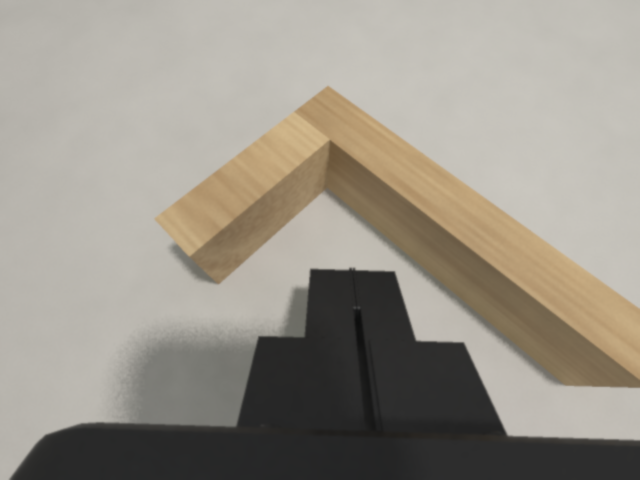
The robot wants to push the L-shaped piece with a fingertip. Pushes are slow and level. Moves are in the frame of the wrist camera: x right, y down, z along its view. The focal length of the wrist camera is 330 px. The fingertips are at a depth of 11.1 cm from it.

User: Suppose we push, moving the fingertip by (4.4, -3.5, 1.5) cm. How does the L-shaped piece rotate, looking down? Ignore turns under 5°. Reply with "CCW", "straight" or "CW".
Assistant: CCW
